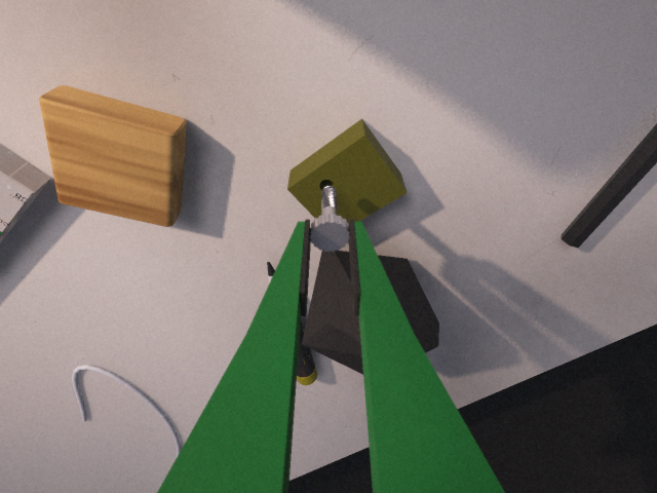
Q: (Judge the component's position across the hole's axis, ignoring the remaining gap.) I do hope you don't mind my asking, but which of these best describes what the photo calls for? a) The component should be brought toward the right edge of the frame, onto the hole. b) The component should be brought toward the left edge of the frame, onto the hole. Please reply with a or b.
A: b
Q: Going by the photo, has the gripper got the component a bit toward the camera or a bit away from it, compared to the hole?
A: A bit toward the camera, 4.0 mm.
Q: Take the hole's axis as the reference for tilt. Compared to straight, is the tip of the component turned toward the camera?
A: Yes
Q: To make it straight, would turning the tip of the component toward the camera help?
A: No
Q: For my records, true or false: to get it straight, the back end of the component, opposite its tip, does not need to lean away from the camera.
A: True
